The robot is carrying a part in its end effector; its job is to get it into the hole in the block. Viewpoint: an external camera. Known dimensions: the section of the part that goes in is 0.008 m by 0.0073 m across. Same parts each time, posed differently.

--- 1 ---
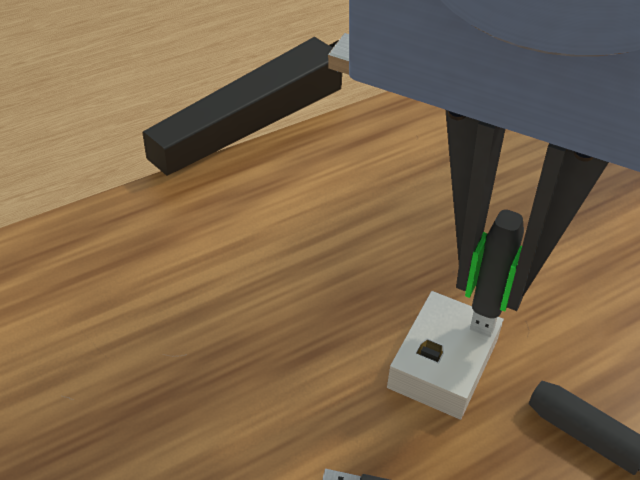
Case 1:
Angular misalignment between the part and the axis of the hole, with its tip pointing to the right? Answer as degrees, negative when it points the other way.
1
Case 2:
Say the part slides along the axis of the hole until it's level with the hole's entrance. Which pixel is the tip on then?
(482, 329)

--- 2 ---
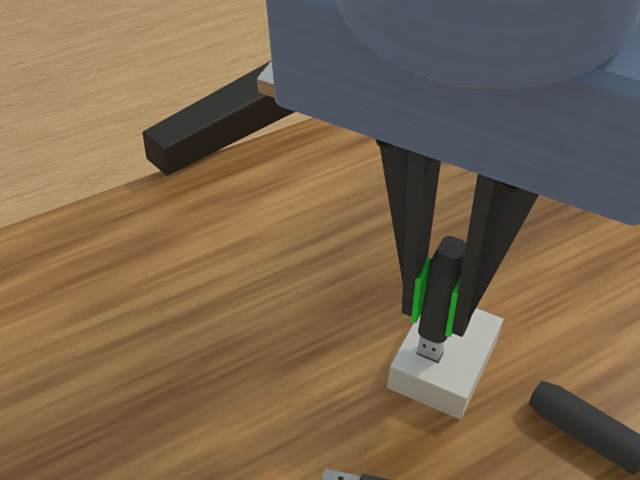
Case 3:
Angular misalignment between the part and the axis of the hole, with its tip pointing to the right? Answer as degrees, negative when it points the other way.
0
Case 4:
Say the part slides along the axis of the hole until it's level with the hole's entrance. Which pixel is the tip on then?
(430, 350)

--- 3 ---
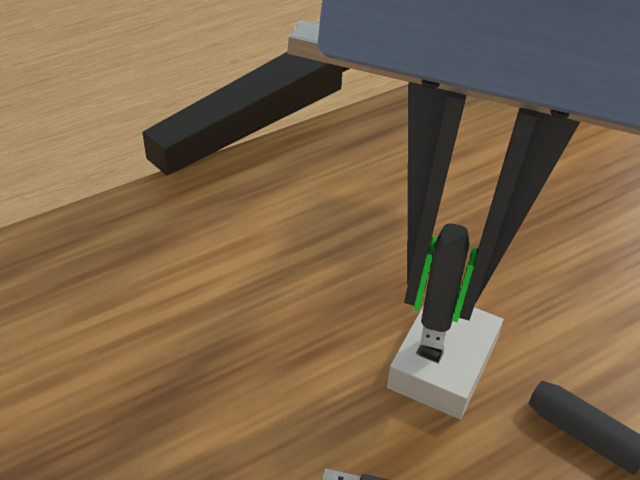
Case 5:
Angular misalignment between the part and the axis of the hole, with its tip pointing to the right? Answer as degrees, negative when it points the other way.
0
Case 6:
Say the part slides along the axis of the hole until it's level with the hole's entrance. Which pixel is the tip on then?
(431, 346)

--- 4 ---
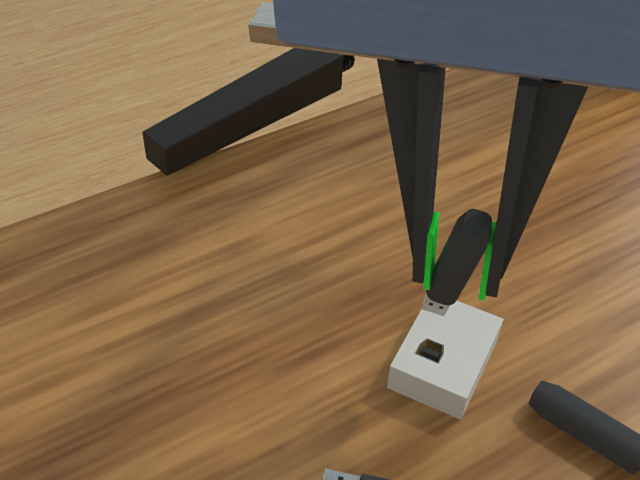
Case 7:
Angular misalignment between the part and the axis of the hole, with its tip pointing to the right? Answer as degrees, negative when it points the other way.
-8
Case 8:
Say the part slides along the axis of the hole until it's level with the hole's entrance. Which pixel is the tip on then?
(425, 348)

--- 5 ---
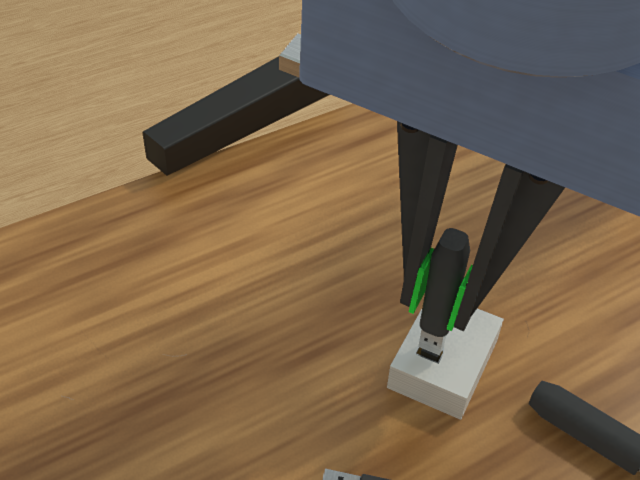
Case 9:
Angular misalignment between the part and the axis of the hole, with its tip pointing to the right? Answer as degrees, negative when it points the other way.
0
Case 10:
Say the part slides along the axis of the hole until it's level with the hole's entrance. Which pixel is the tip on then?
(431, 350)

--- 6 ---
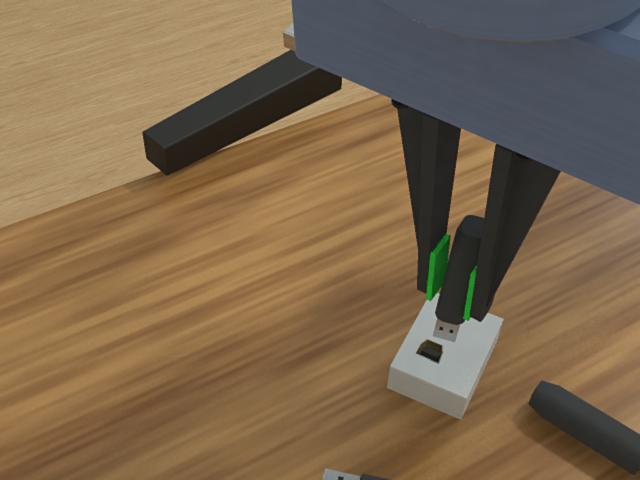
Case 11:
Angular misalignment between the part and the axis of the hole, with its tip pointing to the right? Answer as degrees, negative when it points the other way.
-2
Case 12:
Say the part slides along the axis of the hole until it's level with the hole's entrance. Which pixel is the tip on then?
(441, 349)

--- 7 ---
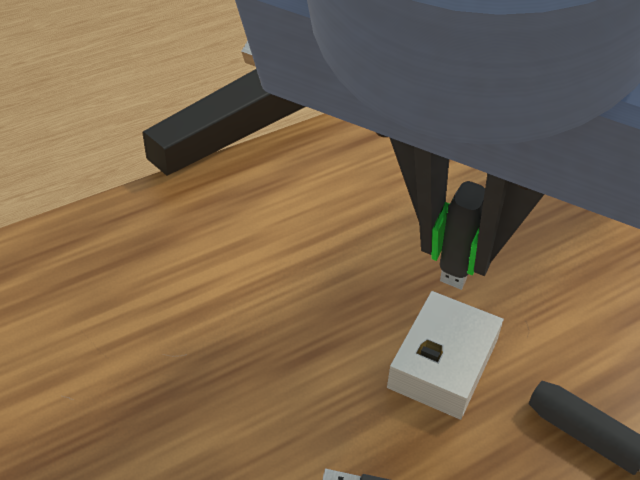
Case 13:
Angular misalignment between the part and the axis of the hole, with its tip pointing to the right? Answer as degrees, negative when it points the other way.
1
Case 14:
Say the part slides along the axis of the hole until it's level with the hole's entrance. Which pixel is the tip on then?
(444, 324)

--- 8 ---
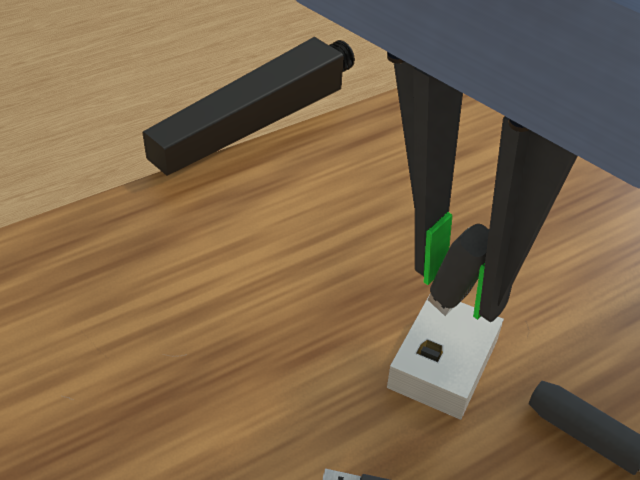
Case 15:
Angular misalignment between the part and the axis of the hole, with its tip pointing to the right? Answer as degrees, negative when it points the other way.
-6
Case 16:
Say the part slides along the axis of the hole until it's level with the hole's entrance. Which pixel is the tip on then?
(432, 355)
